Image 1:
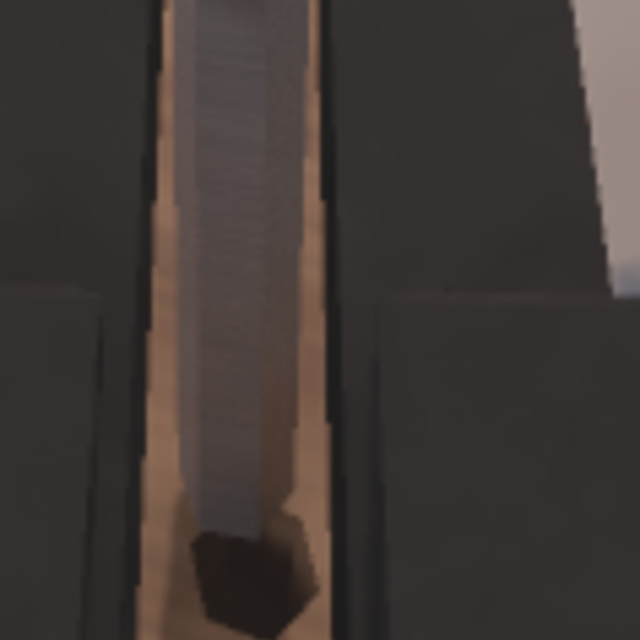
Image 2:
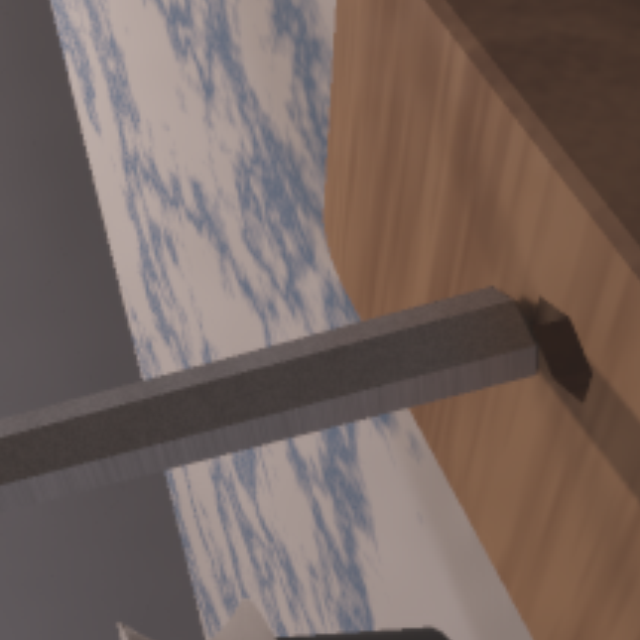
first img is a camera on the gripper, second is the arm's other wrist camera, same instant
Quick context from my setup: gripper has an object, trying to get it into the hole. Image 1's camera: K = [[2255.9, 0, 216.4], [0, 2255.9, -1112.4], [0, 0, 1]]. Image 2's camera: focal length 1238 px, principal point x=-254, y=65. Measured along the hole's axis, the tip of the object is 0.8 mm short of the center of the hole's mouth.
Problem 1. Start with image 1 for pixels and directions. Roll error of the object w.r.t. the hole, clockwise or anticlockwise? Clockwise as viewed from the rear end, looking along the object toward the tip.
Anticlockwise
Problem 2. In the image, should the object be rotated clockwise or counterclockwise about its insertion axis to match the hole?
clockwise
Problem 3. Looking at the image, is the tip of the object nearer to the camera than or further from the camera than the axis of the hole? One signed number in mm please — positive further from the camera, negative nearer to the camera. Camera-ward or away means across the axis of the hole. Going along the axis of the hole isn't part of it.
+4
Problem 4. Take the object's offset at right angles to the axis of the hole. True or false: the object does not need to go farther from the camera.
True
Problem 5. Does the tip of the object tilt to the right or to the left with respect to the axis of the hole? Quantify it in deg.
5° right
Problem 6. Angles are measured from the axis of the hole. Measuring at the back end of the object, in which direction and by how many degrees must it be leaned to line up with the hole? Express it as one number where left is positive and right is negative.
-5°
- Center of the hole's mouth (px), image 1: x=254, y=567
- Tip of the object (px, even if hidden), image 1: x=236, y=482
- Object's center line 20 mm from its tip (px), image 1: x=238, y=292
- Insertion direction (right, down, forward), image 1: [-0.09, 0.88, 0.47]
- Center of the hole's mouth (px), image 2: x=561, y=349
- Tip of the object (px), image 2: x=519, y=328
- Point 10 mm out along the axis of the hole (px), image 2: x=429, y=376
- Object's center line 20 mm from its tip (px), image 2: x=273, y=393
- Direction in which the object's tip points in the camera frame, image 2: [0.93, -0.31, -0.18]
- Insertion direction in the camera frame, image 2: [0.96, -0.24, -0.13]
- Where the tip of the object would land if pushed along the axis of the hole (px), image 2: x=530, y=326
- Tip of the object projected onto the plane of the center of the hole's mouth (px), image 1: x=235, y=489
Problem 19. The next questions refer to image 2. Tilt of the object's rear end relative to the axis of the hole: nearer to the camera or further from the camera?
Further
